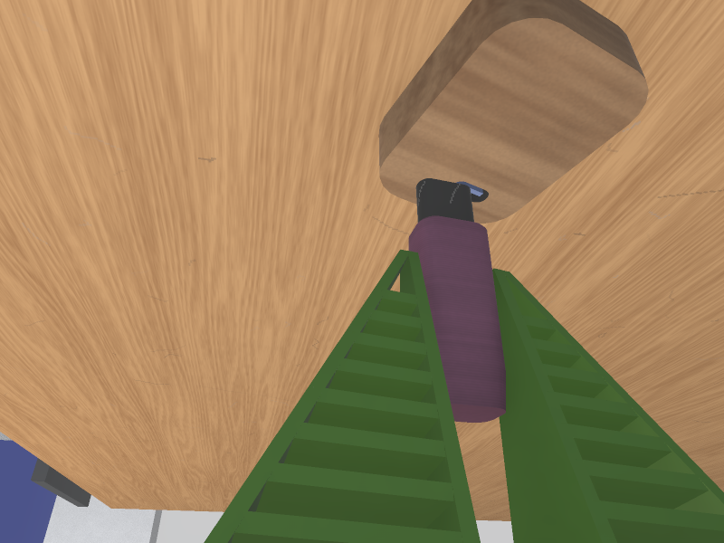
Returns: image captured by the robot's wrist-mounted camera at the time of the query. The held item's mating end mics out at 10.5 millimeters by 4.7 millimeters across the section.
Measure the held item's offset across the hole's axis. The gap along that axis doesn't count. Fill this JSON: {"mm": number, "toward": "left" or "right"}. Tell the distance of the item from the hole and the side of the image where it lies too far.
{"mm": 5.4, "toward": "left"}
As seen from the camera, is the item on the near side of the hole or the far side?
near
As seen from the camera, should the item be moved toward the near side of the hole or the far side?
far
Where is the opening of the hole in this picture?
[469, 192]
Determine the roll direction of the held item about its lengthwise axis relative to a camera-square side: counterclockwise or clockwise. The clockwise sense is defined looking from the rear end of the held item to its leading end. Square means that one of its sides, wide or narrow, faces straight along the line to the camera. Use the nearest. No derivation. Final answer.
Clockwise
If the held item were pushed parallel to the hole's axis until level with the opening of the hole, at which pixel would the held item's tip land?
[434, 101]
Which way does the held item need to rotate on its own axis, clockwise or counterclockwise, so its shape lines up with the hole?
Clockwise
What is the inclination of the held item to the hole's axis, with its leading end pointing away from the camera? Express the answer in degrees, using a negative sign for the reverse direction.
-1.5
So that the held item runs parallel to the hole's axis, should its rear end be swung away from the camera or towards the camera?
Towards
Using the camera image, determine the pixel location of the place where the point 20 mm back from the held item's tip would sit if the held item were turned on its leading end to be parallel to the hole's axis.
[452, 279]
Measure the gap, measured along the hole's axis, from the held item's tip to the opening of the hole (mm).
24.1
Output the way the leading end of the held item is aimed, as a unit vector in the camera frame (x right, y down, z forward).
[0.01, -0.86, 0.50]
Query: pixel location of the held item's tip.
[443, 188]
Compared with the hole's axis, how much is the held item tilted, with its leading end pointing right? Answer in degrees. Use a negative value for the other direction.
+0.7
